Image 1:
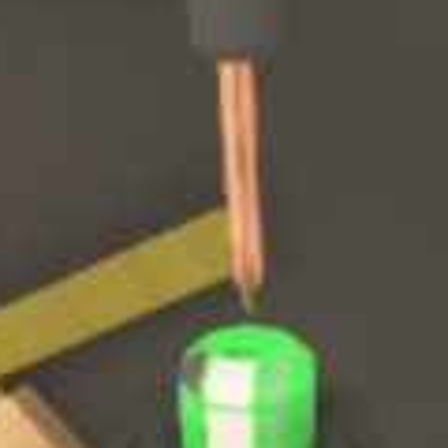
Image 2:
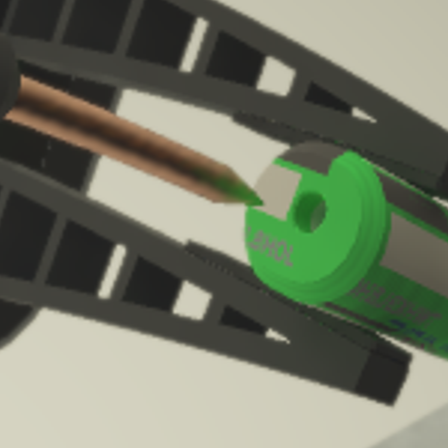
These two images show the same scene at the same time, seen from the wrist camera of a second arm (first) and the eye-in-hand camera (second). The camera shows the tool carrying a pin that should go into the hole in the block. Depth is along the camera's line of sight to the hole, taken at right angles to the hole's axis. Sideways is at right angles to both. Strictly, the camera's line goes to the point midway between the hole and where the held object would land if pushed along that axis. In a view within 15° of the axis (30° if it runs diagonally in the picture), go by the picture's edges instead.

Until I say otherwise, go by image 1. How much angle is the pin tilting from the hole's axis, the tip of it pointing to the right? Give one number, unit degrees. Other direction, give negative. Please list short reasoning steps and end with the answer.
Tip at (250, 312)
30 mm back along its center line: (235, 43)
If it were straight, that would be at (244, 41)
The difference has a component of 8.6 px to the left
At about 9.92 px/mm, that's 8.6 / 9.92 = 0.9 mm
Its rear end leans asin(0.9 / 30) = 2° that way, so its tip points to the right
=> 2
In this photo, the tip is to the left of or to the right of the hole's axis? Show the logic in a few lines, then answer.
Tip at (250, 312), hole at (241, 351)
Gap along the axis ≈ 5.3 mm
Pushed straight in, it lands at (251, 354)
Its miss has a component of 9.0 px to the right
Scale that way ≈ 8.67 px/mm
Offset = 9.0 / 8.67 = 1.0 mm
=> right
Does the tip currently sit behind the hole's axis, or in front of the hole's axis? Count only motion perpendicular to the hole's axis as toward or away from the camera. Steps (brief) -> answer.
Image 1: tip at (250, 312), hole at (241, 351)
Image 2: tip at (262, 203), hole at (308, 211)
Let g be the gap along the axis, d the offset away from image 1's camera, and s the offset to the right in image 1
s ≈ 1.0 mm
In image 1 it looks 4.4 mm out along the axis: 0.9 g + 0.44 d = 4.4
In image 2 it looks 4.2 mm out along the axis: 0.7 g - 0.71 d - 0.08 s = 4.2
Solving: g = 5.3 mm, d = -0.8 mm
=> in front
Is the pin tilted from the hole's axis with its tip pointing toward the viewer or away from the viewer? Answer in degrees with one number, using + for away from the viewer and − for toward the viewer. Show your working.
Tip at (250, 312)
30 mm back along its center line: (235, 43)
If it were straight, that would be at (244, 41)
The difference has a component of 1.6 px toward the viewer
At about 2.0 px/mm, that's 1.6 / 2.0 = 0.8 mm
Its rear end leans asin(0.8 / 30) = 2° that way, so its tip points away from the viewer
=> 2
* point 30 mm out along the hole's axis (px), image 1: (235, 92)
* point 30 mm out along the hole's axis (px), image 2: (55, 106)
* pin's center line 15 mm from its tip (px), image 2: (138, 147)
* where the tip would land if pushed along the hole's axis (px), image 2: (299, 220)
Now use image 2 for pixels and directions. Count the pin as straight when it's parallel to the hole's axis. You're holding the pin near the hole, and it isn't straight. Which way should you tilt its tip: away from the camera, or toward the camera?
away
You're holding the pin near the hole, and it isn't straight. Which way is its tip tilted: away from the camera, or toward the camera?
toward
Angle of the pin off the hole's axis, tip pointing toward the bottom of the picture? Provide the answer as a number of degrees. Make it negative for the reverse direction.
1
